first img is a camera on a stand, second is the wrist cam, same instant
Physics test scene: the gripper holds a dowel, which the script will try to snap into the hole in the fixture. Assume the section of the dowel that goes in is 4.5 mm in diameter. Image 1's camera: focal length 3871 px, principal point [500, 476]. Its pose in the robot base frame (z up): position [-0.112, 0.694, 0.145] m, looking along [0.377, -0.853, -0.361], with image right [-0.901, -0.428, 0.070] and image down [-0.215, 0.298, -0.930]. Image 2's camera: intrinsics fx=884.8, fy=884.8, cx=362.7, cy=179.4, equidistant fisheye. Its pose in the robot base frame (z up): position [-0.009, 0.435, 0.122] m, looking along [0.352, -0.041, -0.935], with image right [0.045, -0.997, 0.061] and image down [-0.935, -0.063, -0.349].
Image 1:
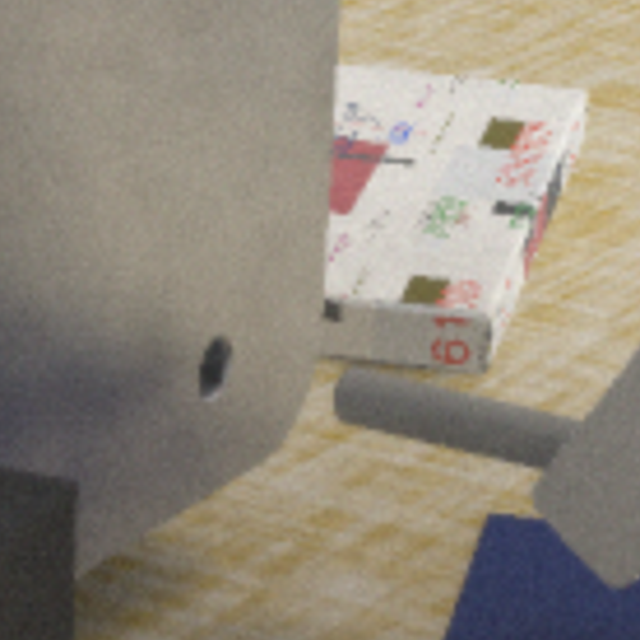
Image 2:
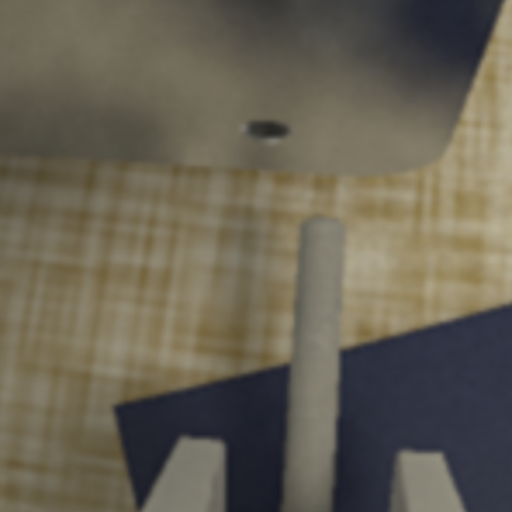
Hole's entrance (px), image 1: [215, 368]
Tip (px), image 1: [343, 394]
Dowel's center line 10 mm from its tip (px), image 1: [456, 420]
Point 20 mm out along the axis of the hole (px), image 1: [443, 421]
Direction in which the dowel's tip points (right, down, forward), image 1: [-0.90, -0.21, 0.38]
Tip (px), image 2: [323, 222]
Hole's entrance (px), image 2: [267, 132]
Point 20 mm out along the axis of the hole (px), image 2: [249, 332]
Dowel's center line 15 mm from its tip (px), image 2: [314, 375]
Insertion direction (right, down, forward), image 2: [0.04, -0.94, 0.35]
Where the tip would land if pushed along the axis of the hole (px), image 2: [328, 144]
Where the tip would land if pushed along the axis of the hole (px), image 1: [251, 372]
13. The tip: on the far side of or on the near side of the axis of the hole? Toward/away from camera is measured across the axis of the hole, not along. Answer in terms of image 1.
Far side
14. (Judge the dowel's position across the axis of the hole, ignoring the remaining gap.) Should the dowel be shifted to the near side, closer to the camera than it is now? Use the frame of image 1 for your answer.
Yes
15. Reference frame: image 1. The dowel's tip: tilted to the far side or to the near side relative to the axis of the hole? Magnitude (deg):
0 degrees
